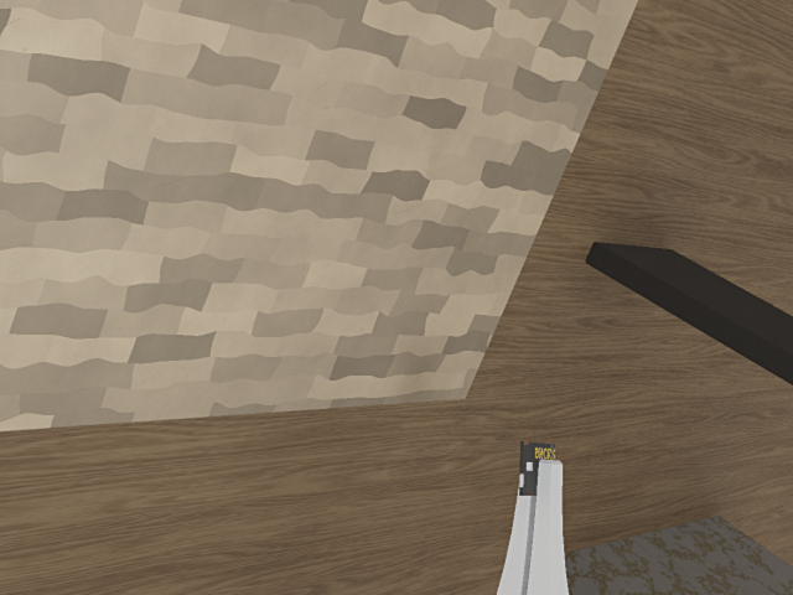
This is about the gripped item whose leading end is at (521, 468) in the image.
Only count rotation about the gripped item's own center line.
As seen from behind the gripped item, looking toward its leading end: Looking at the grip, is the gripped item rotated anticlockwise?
No
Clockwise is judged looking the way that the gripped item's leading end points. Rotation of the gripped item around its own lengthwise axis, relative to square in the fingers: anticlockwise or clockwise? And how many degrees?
Clockwise, 3 degrees
